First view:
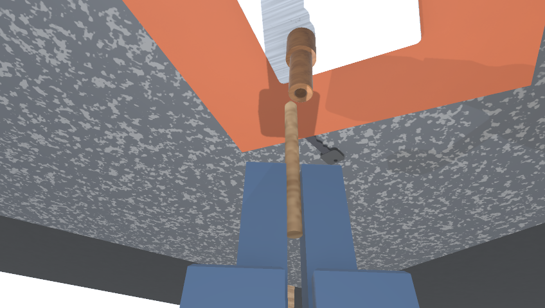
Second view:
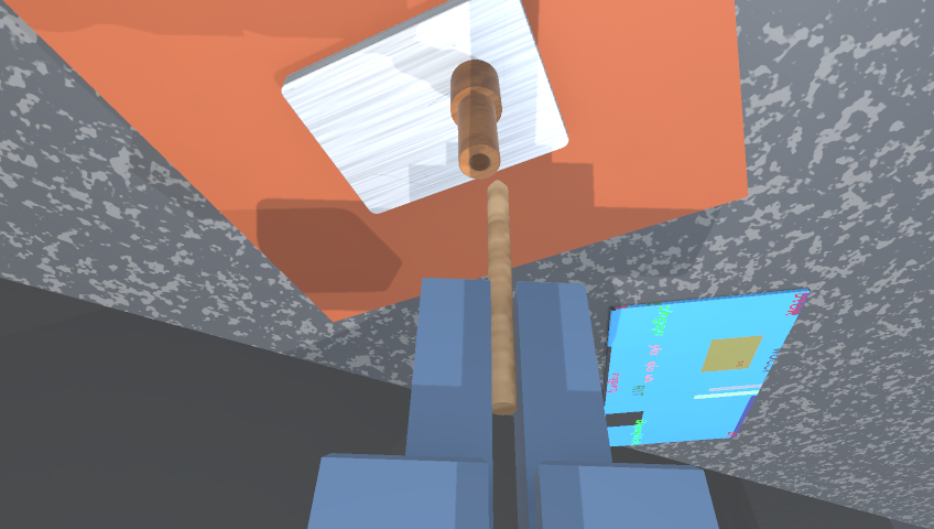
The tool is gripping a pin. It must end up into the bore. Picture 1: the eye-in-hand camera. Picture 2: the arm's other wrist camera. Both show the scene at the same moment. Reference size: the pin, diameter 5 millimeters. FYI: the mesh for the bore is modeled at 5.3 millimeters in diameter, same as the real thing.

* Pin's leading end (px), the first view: [290, 101]
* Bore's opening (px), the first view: [300, 93]
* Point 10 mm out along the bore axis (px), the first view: [300, 109]
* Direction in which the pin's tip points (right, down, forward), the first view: [0.02, -0.76, 0.65]
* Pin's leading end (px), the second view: [497, 181]
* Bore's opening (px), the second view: [479, 163]
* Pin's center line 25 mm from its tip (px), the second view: [499, 258]
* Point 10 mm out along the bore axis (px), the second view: [481, 188]
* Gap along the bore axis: 6.5 mm
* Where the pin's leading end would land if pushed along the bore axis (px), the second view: [495, 165]
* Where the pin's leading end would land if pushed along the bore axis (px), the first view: [291, 91]

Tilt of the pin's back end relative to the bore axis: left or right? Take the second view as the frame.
Left

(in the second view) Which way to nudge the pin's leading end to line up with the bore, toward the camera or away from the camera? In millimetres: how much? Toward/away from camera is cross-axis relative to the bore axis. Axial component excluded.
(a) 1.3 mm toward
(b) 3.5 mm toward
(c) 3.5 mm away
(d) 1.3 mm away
a

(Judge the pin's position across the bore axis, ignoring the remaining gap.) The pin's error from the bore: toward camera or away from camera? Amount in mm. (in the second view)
Away from camera, 1.3 mm.

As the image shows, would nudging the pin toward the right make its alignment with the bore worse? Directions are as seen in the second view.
Yes

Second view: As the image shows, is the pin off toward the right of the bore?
Yes
